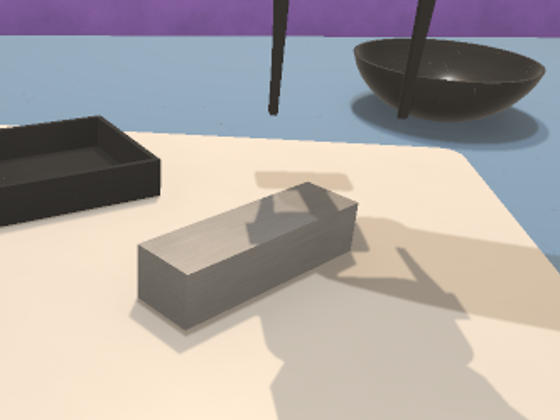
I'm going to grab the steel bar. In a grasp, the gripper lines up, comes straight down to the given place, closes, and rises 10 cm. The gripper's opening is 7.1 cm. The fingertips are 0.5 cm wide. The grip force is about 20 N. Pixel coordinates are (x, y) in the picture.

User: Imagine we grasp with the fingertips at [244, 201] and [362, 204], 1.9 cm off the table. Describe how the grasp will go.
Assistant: It slips out as the fingers close.
